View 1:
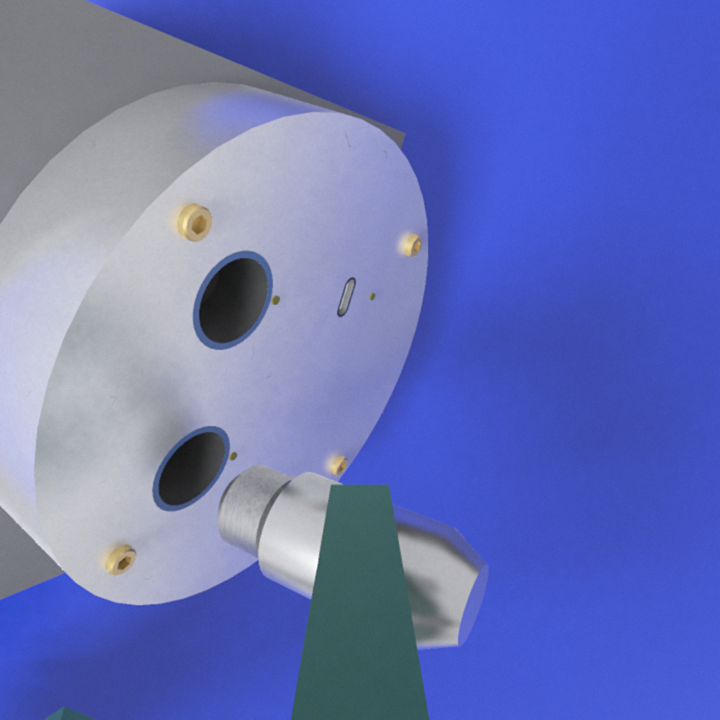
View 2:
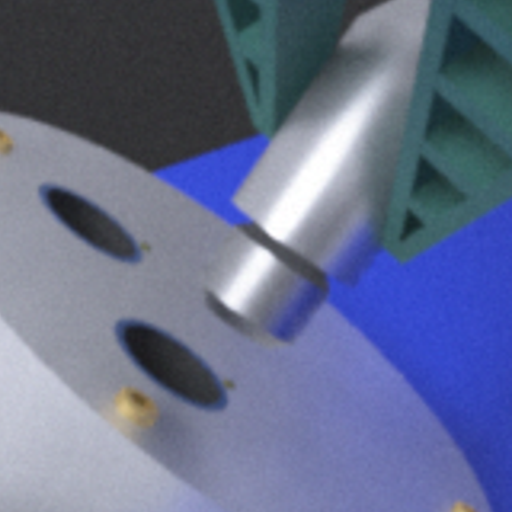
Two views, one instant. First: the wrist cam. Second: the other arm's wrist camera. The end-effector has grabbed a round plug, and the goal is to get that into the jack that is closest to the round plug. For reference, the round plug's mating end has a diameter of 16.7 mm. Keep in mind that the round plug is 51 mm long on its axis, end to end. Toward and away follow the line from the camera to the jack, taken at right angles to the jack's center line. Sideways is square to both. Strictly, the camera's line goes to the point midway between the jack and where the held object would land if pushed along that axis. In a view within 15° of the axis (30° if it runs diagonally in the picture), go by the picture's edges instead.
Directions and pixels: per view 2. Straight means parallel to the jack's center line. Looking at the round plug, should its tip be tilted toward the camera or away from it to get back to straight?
away
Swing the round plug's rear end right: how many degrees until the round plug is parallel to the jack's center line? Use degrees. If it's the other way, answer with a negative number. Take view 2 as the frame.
3.1
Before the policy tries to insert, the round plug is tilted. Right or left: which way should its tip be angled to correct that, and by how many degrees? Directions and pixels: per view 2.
Left, 3.1 degrees
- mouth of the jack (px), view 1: (193, 468)
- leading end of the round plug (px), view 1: (237, 500)
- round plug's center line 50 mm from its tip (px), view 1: (467, 601)
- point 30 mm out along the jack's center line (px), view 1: (299, 549)
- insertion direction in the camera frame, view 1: [-0.78, -0.42, 0.46]
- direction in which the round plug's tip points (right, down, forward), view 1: [-0.86, -0.24, 0.44]
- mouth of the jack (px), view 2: (172, 364)
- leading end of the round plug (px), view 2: (236, 324)
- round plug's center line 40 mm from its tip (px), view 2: (401, 91)
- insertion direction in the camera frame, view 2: [-0.62, 0.71, 0.32]
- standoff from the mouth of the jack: 10.8 mm
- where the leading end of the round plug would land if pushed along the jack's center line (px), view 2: (193, 379)
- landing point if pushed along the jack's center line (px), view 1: (202, 473)
